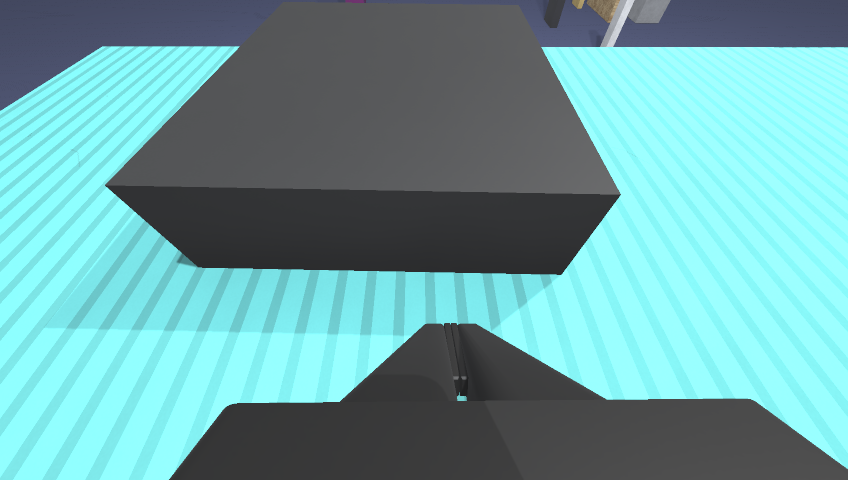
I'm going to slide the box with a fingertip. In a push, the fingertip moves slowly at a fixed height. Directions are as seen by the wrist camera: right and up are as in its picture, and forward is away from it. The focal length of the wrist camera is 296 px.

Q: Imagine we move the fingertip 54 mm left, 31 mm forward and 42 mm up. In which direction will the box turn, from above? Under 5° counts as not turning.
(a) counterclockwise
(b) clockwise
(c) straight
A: b
